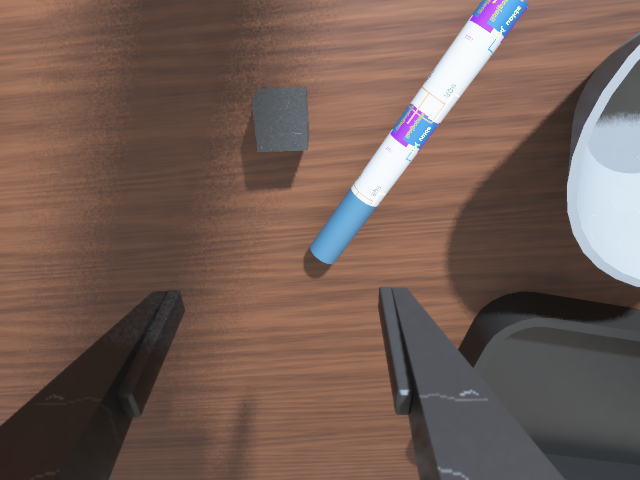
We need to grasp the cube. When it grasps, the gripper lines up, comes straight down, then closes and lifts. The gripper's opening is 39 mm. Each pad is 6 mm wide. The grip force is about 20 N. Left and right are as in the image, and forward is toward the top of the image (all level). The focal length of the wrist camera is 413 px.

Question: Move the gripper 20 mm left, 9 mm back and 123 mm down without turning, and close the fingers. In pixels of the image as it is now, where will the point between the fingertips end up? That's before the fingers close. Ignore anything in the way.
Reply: (261, 139)

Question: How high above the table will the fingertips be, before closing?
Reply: 6 mm

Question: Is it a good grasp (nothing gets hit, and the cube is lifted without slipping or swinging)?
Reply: No
